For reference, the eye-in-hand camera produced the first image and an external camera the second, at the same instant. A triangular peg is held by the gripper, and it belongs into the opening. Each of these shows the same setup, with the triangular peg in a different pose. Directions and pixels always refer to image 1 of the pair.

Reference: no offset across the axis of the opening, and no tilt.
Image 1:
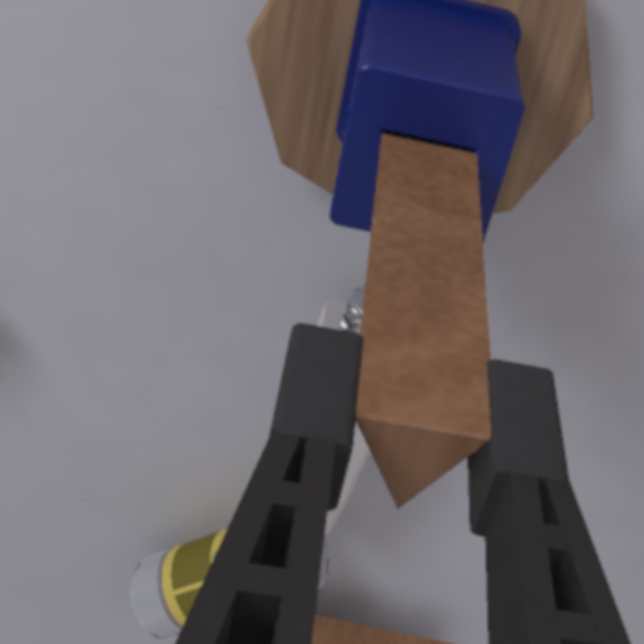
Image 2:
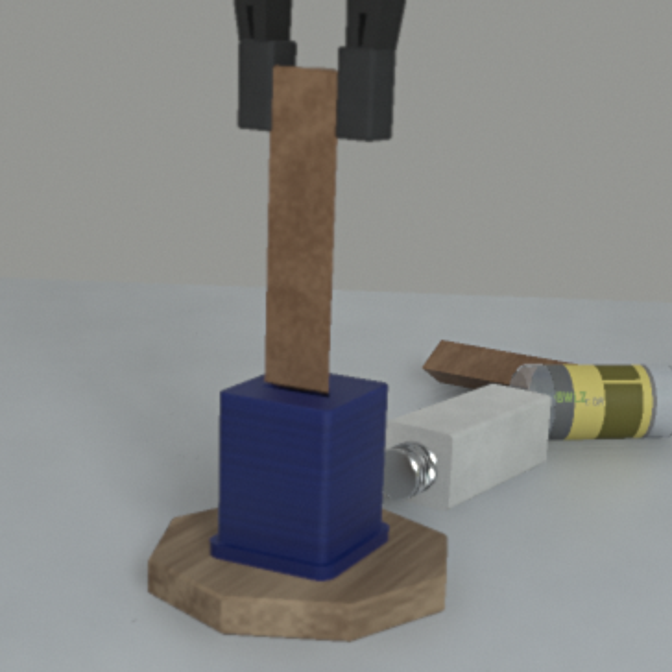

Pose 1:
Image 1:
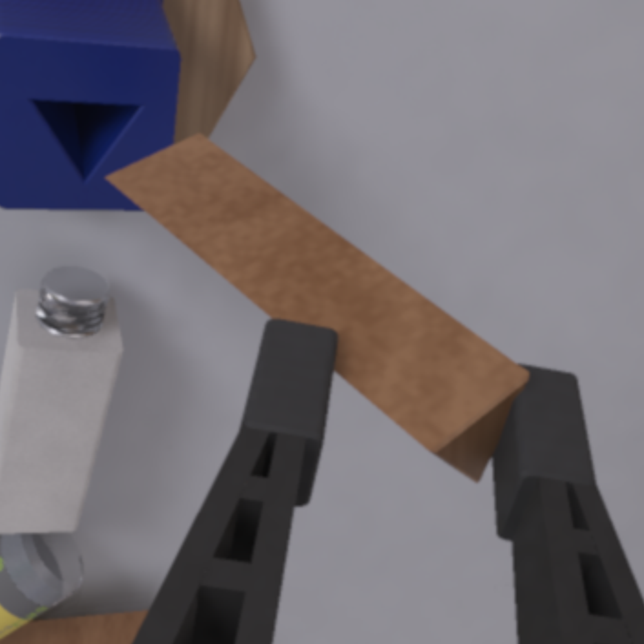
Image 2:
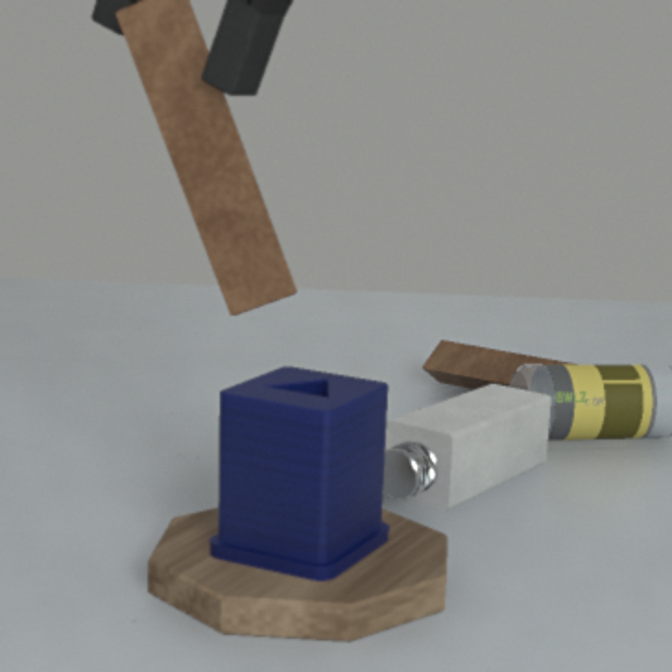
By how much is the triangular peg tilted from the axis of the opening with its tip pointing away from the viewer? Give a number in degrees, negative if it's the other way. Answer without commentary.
-4
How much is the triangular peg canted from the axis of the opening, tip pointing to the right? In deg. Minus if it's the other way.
-24
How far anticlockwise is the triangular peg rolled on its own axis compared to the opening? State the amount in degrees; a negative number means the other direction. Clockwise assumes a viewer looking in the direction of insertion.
+16
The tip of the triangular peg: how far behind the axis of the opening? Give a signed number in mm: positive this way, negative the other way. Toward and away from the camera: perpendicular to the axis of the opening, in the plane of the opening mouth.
+0.3

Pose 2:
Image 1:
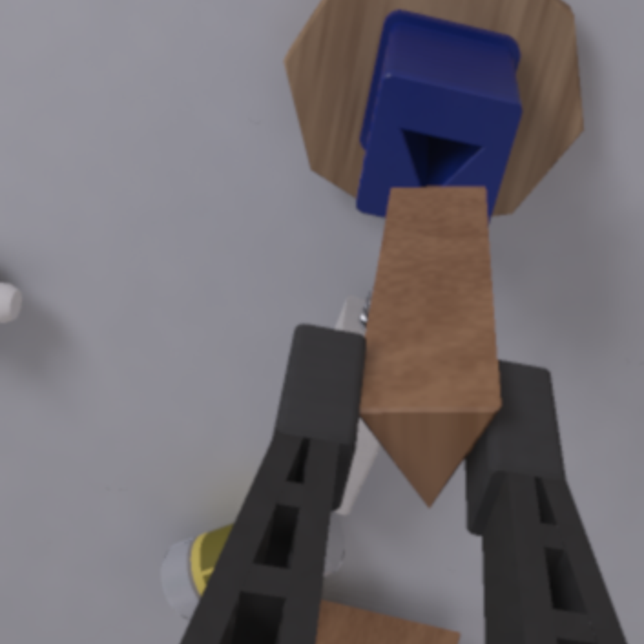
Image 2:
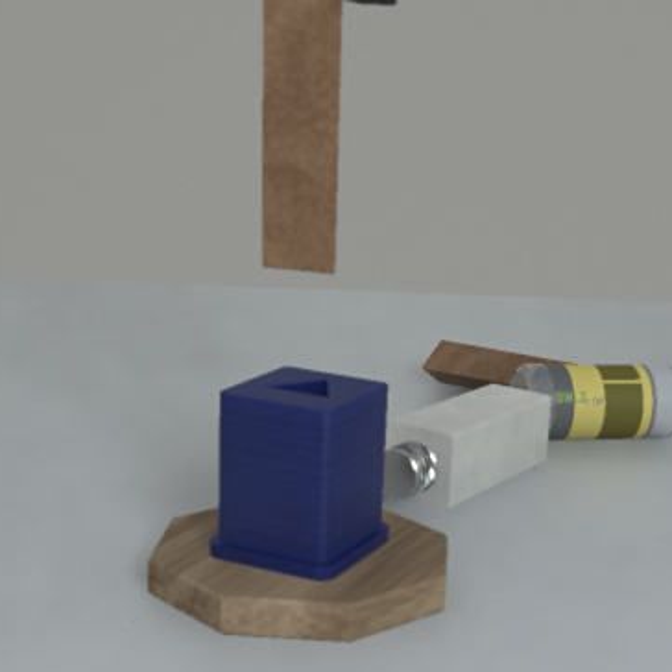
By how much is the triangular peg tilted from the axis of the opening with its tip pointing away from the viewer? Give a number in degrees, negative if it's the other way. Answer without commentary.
+5
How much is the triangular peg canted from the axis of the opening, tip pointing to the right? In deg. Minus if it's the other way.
+1
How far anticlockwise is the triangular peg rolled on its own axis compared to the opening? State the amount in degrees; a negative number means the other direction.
+15
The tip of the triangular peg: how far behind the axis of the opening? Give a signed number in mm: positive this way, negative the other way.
-2.8

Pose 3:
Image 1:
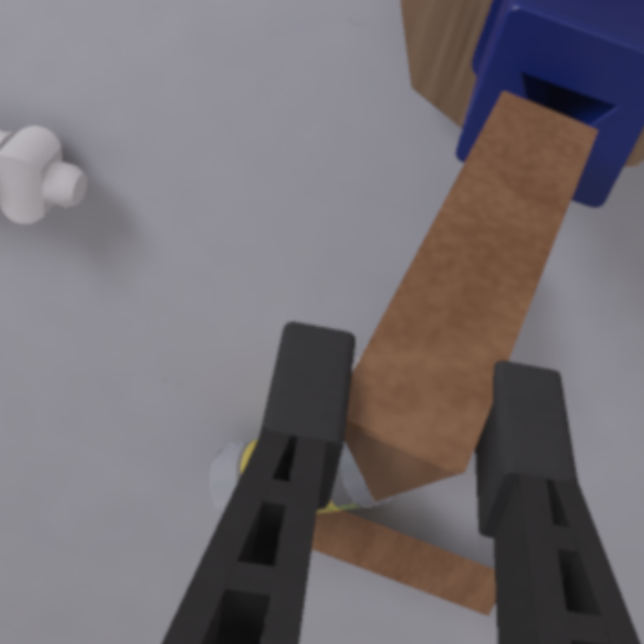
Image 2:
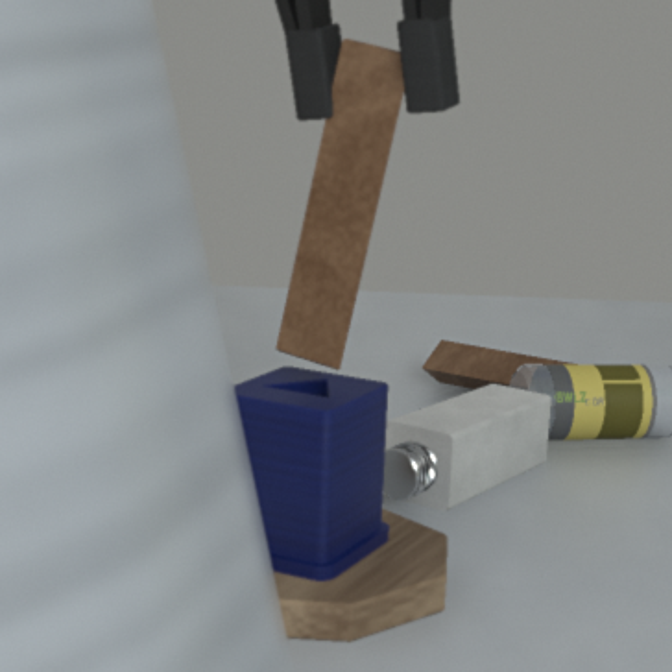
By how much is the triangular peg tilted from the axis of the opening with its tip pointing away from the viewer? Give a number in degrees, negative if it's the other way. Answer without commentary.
-6
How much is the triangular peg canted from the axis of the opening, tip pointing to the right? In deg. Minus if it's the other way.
+10
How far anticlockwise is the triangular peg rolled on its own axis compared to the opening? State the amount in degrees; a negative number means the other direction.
+1
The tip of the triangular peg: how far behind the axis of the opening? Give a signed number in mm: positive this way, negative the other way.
-0.4

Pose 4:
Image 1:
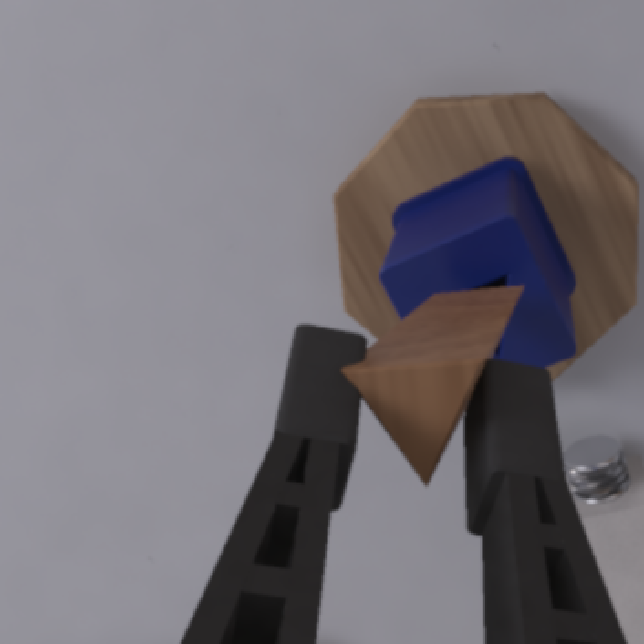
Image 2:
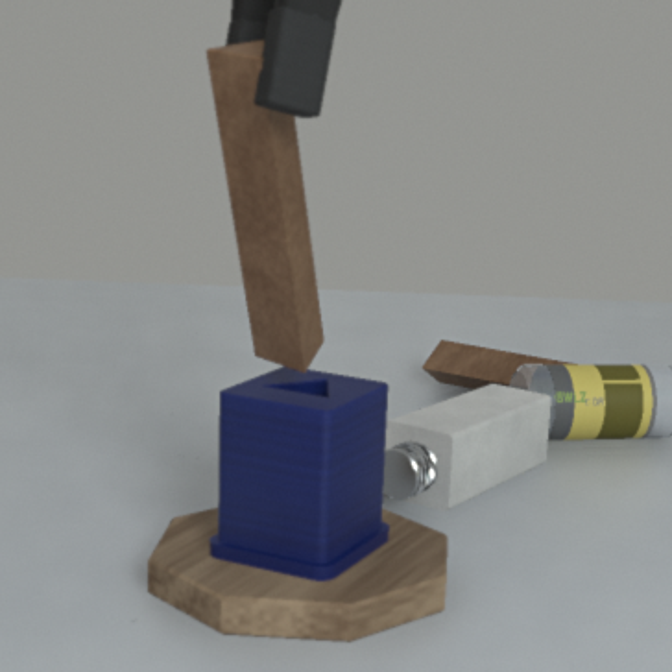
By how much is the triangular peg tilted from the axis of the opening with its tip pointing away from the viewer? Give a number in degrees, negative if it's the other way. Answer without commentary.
+14
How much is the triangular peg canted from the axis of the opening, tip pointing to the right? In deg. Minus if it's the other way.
+5
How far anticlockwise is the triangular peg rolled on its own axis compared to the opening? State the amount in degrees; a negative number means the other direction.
-18
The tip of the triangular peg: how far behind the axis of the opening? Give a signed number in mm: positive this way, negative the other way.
-2.9

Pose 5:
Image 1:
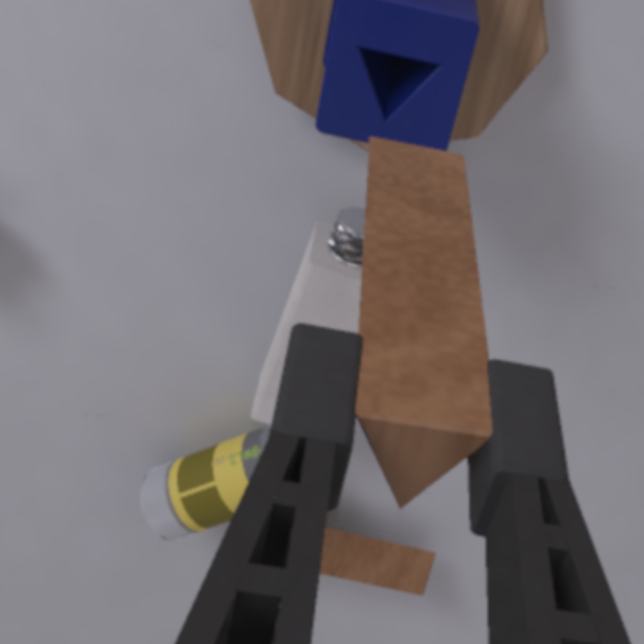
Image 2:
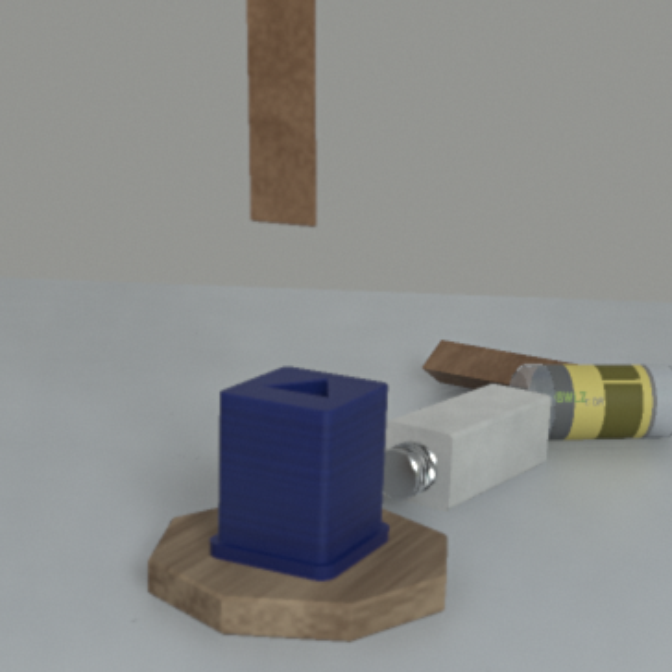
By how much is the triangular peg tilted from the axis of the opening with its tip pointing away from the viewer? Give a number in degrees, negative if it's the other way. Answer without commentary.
+1
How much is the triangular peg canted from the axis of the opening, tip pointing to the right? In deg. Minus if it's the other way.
-2
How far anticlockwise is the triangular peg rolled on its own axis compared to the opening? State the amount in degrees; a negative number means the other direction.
0
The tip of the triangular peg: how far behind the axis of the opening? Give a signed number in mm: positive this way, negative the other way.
+0.6
